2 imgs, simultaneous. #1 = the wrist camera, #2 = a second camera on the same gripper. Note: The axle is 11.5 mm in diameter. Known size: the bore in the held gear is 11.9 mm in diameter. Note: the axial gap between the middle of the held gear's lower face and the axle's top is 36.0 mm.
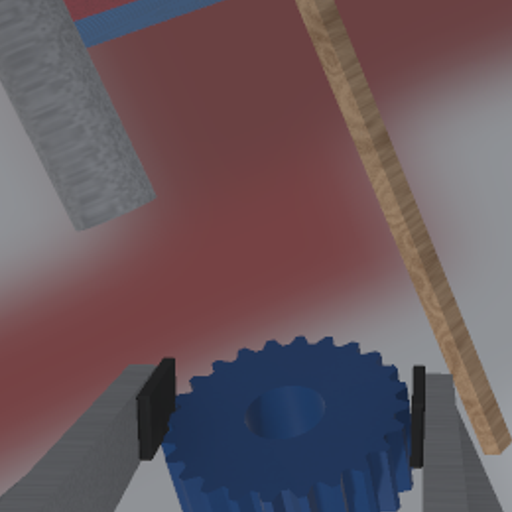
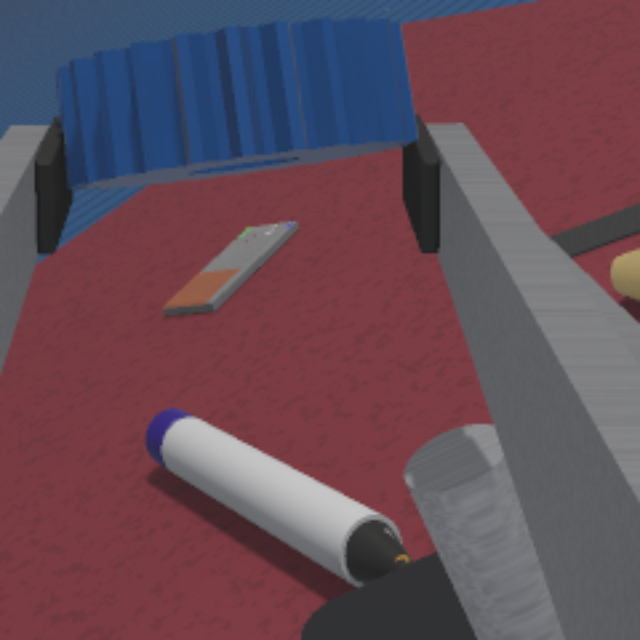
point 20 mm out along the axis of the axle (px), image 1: (181, 345)
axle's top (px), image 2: (455, 457)
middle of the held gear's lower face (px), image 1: (285, 411)
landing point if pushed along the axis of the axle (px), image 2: (380, 462)
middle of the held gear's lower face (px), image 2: (244, 166)
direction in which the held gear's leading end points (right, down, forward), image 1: [-0.09, -0.79, -0.61]
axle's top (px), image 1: (116, 213)
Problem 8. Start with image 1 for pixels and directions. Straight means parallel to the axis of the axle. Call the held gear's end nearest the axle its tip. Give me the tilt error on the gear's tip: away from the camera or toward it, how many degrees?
Toward the camera, 24°
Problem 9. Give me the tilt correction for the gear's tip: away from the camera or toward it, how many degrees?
Away from the camera, 24°
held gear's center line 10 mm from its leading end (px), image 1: (296, 461)
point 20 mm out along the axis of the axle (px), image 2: (379, 289)
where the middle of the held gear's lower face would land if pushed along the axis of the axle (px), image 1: (178, 185)
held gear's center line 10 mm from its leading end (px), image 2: (231, 71)
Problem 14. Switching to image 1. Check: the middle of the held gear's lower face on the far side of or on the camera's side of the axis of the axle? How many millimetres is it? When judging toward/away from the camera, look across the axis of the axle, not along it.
far side, 3 mm
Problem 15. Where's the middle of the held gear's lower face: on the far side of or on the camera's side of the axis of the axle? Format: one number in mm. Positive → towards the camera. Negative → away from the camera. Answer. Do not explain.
-3
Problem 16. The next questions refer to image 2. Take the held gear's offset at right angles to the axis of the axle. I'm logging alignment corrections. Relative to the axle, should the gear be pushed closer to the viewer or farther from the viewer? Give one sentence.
It should be pushed closer to the viewer.
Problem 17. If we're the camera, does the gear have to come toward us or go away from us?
toward us
